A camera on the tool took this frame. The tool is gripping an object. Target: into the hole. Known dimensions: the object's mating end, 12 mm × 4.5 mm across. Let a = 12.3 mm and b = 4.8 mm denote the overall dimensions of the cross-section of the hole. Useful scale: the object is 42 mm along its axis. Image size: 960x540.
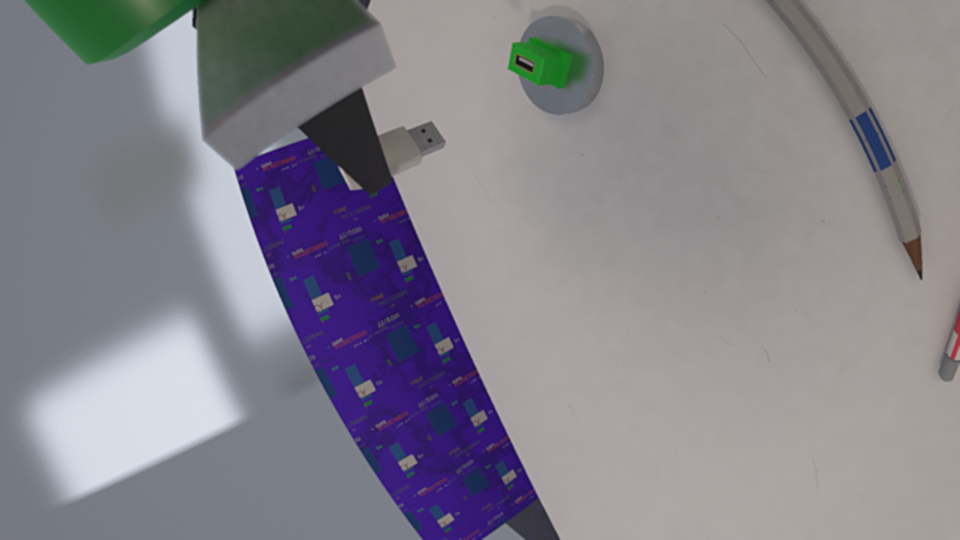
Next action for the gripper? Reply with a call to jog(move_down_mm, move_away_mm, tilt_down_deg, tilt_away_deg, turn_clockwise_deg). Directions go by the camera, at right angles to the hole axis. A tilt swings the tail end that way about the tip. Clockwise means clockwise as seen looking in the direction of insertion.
jog(-24.8, -1.7, -7, -4, -23)

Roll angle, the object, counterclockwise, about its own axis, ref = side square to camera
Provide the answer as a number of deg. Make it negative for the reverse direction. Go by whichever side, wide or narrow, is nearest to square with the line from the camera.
29

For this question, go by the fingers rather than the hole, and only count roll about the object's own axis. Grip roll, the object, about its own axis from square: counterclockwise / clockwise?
Clockwise

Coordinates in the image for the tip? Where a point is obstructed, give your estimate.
(438, 134)

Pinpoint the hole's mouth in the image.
(524, 63)

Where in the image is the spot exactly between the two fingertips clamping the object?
(370, 169)

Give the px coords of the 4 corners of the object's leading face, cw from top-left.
(431, 120), (446, 141), (444, 148), (430, 126)

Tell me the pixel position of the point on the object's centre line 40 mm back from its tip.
(347, 172)

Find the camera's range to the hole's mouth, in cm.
18.4 cm

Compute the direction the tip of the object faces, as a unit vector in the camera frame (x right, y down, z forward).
[0.81, -0.47, 0.34]

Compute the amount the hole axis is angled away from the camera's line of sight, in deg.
47 degrees

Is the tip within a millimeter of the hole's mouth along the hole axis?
No

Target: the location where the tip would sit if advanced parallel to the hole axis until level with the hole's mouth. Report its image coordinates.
(530, 113)

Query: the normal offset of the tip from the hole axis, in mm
24.9 mm
